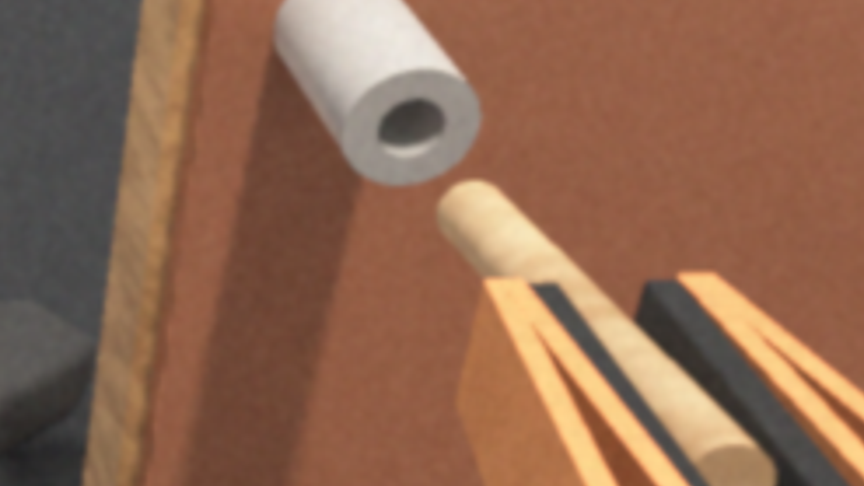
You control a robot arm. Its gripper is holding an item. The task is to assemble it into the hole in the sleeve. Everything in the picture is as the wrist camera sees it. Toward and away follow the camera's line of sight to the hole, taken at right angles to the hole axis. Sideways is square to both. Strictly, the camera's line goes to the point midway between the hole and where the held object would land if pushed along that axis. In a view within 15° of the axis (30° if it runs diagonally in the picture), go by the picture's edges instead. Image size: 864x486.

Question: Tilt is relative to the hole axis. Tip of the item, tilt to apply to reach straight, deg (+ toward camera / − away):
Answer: 9.3°

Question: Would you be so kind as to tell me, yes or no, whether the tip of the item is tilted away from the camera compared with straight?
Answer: Yes

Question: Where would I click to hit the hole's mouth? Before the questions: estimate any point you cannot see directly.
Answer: [411, 127]

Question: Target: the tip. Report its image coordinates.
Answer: [470, 212]

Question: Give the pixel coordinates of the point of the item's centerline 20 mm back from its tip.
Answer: [584, 331]

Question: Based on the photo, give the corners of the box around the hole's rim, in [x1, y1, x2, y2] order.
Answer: [377, 98, 445, 156]

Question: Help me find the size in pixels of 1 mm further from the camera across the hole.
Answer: 10.1

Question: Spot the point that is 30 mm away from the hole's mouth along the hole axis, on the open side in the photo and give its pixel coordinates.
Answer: [572, 351]

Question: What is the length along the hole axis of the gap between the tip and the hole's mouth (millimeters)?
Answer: 12.7

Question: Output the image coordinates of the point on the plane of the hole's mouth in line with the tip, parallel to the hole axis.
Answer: [409, 127]

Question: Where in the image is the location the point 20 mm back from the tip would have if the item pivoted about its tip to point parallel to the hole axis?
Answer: [588, 375]
